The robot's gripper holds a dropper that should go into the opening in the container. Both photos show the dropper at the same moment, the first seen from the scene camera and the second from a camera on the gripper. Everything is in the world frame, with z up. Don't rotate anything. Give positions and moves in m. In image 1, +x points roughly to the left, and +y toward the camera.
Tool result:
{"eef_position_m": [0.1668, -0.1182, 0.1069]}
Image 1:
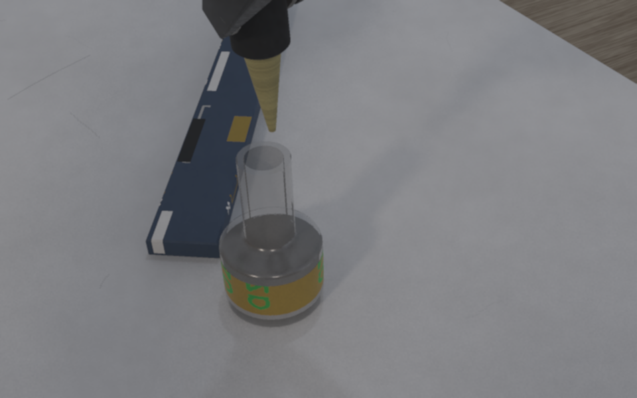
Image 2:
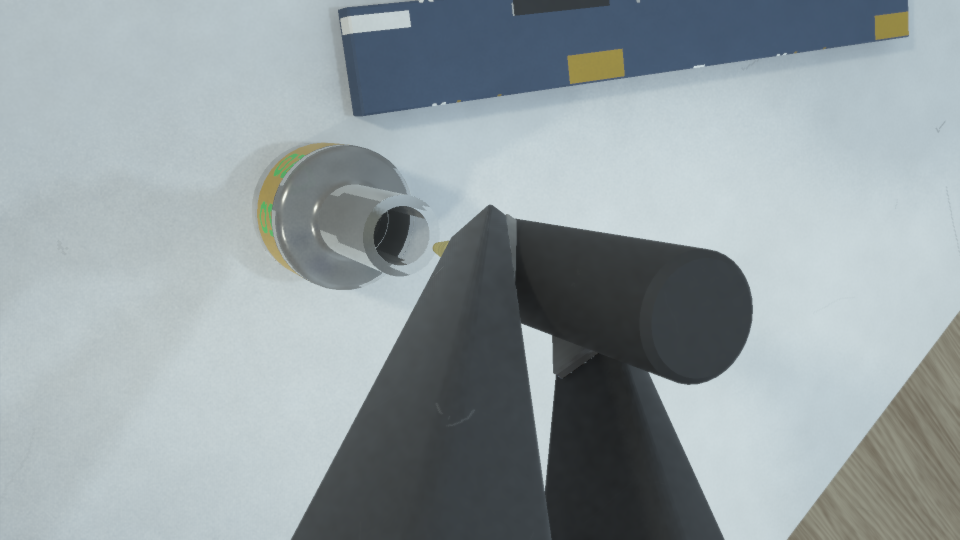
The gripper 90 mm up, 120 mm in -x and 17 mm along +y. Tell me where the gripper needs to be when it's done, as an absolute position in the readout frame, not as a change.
[0.0468, -0.1012, 0.1969]
